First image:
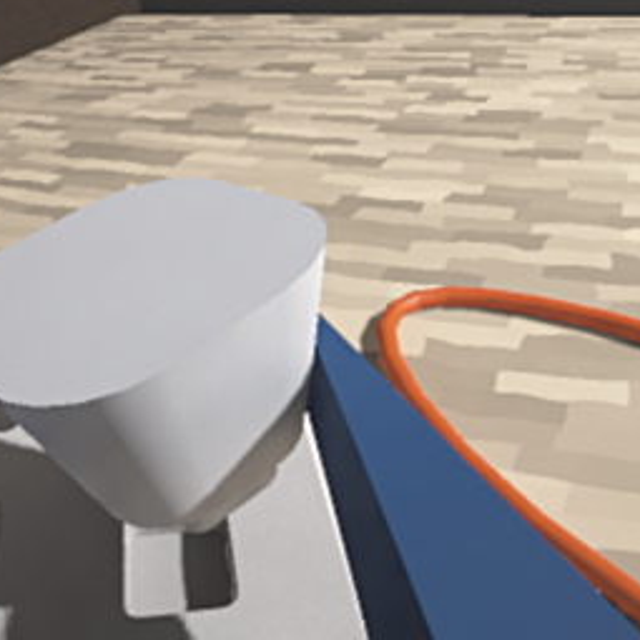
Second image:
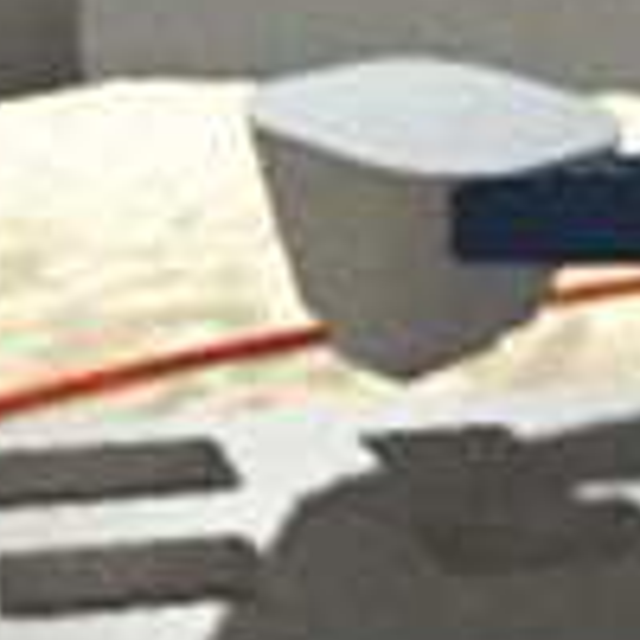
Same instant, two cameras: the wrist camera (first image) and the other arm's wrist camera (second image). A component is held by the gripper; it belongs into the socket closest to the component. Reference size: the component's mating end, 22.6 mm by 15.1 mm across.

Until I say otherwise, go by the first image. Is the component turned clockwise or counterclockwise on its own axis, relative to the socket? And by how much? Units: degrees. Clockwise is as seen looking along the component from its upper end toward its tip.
Counterclockwise, 31.1°
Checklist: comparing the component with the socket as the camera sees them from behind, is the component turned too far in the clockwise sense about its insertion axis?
No
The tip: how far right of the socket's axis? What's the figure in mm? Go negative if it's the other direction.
4.4
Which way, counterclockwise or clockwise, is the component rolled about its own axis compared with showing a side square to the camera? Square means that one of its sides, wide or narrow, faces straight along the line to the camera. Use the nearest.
Counterclockwise
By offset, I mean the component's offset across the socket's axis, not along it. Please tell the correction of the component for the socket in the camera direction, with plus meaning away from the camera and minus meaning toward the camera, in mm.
-3.2 mm
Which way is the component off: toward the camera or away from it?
Away from the camera, 3.2 mm.
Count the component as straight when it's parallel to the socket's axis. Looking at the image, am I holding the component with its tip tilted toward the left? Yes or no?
No
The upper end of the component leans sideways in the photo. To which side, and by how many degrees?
Left, 11.2°
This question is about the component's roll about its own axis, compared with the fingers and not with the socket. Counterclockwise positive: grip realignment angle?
-31.1°
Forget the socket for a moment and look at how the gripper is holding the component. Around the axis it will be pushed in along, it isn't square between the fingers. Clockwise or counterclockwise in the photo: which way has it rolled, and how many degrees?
counterclockwise, 31.1 degrees
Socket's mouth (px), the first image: (175, 553)
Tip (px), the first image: (196, 474)
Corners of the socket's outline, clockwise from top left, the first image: (123, 508), (220, 498), (234, 603), (123, 614)
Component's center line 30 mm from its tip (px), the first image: (130, 308)
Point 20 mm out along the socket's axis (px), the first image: (161, 455)
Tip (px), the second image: (416, 350)
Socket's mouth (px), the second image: (446, 443)
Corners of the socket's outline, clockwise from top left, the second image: (355, 434), (502, 422), (540, 452), (385, 466)
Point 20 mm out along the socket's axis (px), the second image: (449, 307)
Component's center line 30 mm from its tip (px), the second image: (432, 150)
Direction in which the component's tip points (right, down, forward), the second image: [-0.10, 0.91, 0.40]
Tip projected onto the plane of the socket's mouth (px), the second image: (415, 436)
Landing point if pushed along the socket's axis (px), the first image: (203, 535)
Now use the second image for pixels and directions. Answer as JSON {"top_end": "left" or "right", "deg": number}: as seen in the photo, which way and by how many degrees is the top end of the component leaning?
{"top_end": "right", "deg": 3.6}
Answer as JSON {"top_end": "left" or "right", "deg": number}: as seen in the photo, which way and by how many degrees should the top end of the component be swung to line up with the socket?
{"top_end": "left", "deg": 3.6}
